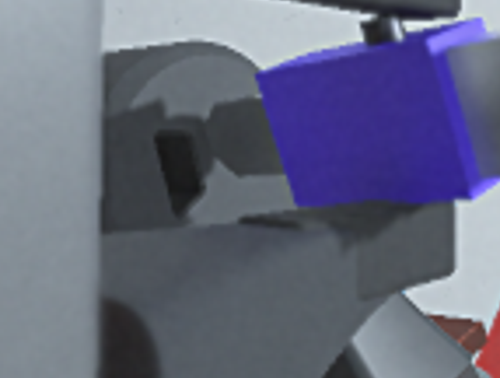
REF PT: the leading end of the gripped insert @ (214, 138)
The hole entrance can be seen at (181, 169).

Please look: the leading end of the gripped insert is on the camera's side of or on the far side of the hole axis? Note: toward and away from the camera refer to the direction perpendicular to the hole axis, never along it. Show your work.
Tip at (214, 138), hole at (181, 169)
Gap along the axis ≈ 0.4 mm
Pushed straight in, it lands at (212, 138)
Its miss has a component of 30.9 px away from the camera
Scale that way ≈ 5.38 px/mm
Offset = 30.9 / 5.38 = 5.7 mm
So: far side
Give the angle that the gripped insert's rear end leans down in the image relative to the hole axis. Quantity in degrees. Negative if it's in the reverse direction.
-3
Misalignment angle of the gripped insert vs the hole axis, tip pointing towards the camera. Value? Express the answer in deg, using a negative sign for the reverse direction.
-5
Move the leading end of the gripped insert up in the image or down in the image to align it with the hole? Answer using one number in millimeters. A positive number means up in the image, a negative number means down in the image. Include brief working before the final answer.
Tip at (214, 138), hole at (181, 169)
Gap along the axis ≈ 0.4 mm
Pushed straight in, it lands at (212, 138)
Its miss has a component of 30.4 px up in the image
Scale that way ≈ 6.81 px/mm
Offset = 30.4 / 6.81 = 4.5 mm
So: -4.5
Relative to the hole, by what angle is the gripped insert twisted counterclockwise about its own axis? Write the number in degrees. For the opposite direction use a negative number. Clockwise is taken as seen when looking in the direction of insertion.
2
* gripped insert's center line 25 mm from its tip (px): (329, 124)
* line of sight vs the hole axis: 39°
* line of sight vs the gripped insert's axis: 36°
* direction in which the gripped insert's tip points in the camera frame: [-0.74, 0.10, 0.67]
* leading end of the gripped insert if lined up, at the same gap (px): (183, 169)
